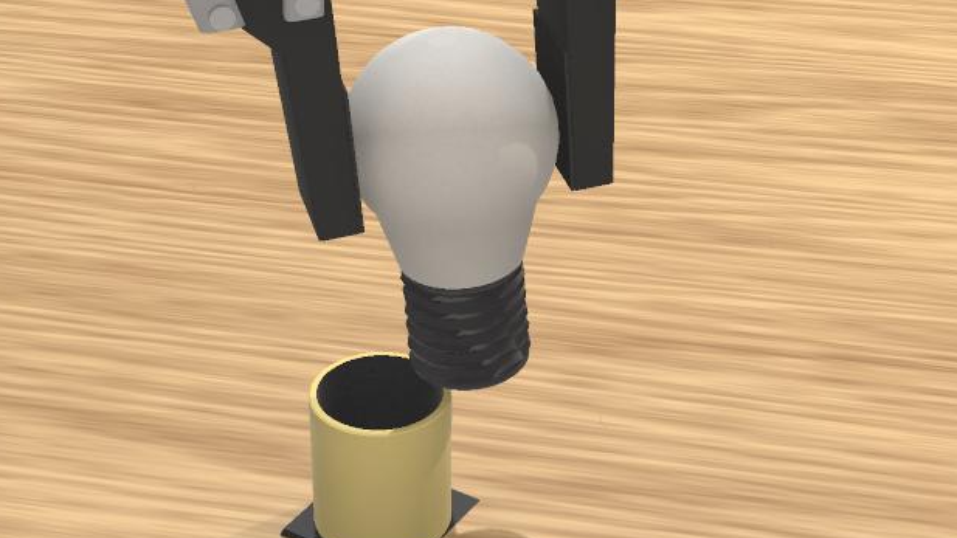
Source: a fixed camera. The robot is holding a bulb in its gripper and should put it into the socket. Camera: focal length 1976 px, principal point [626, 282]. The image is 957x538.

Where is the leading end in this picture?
[470, 357]
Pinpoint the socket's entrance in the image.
[380, 391]
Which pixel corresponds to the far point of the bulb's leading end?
[469, 326]
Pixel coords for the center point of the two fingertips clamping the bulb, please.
[456, 186]
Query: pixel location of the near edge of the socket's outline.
[379, 430]
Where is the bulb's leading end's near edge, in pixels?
[471, 390]
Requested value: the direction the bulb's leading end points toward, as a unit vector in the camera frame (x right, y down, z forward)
[0.03, 0.83, 0.55]
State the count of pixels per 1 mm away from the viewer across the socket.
2.8
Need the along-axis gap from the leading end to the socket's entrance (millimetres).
6.6 mm
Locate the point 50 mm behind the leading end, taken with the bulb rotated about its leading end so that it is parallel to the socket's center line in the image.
[472, 150]
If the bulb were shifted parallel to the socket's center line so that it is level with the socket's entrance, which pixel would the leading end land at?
[470, 382]
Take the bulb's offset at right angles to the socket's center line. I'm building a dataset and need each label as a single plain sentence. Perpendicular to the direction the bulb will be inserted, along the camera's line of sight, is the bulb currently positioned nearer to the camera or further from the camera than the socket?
It is positioned further from the camera.
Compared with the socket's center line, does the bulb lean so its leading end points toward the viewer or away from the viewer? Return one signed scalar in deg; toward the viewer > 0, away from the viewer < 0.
0
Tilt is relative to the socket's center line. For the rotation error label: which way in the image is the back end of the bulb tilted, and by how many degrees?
Left, 5°
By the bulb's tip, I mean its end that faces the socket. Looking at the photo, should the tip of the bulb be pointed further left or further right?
It should be pointed further left.
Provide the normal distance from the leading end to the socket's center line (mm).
19.2 mm
